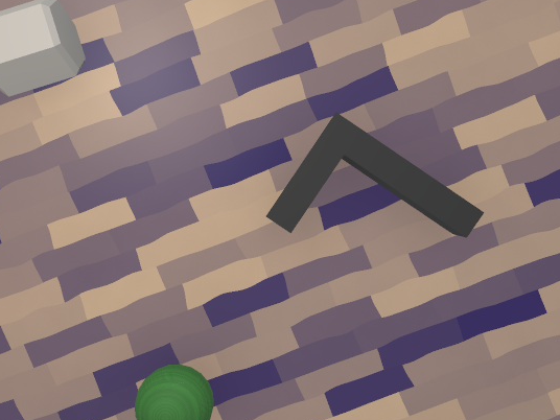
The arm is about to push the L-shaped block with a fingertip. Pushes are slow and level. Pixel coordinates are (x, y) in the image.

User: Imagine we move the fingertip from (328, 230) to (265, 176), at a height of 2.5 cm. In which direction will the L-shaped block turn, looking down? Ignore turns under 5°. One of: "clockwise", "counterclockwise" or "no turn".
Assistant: clockwise
